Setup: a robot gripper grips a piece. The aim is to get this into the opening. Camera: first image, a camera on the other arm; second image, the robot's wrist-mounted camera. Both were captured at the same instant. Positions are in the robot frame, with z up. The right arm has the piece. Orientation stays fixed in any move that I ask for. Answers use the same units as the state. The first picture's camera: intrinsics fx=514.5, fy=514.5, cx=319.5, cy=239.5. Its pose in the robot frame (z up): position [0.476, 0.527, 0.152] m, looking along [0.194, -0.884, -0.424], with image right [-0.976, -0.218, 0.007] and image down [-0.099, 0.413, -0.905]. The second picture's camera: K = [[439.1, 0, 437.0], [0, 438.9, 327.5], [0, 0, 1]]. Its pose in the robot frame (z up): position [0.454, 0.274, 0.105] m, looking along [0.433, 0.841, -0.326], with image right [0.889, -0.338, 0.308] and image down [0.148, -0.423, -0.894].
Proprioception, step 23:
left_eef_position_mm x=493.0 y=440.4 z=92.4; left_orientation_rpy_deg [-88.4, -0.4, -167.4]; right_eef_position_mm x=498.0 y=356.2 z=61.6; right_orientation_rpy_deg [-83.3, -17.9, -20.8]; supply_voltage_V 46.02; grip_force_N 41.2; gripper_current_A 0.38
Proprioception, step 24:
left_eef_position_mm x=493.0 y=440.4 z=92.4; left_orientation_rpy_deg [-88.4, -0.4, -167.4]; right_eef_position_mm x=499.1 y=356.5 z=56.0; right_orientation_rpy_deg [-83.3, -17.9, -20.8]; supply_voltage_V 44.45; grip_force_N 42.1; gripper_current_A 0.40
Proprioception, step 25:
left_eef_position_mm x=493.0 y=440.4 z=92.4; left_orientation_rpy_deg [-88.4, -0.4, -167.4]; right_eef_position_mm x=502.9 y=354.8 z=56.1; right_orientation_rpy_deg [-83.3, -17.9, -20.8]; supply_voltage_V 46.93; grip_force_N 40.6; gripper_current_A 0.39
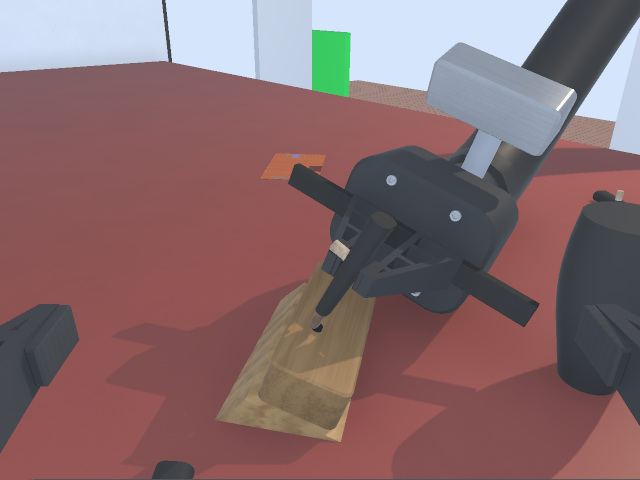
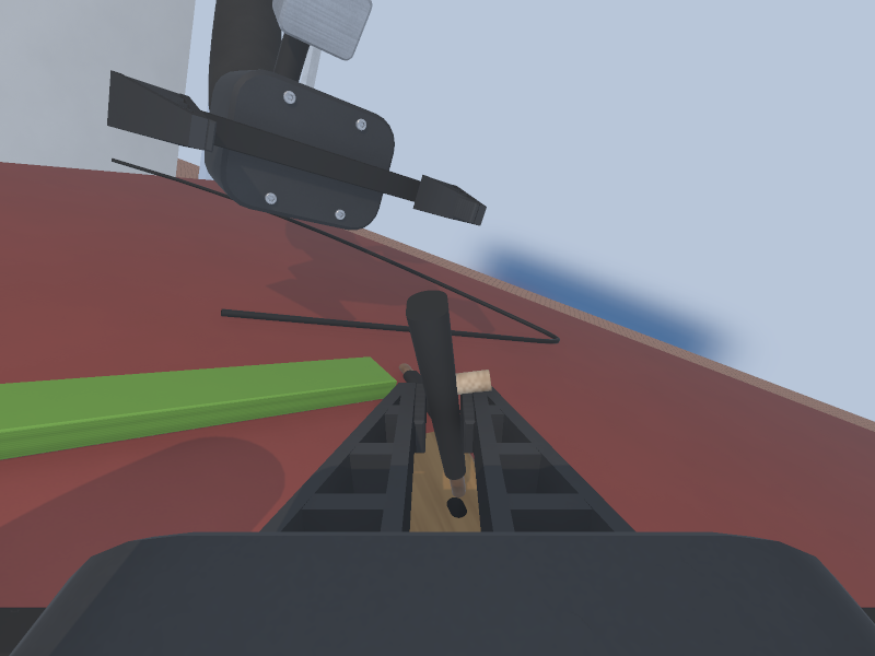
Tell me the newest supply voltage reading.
46.93 V
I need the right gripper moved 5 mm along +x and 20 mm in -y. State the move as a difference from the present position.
x=5.0 y=-20.0 z=0.0
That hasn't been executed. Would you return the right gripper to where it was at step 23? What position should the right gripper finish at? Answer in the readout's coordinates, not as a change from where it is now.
x=498.0 y=356.2 z=61.6
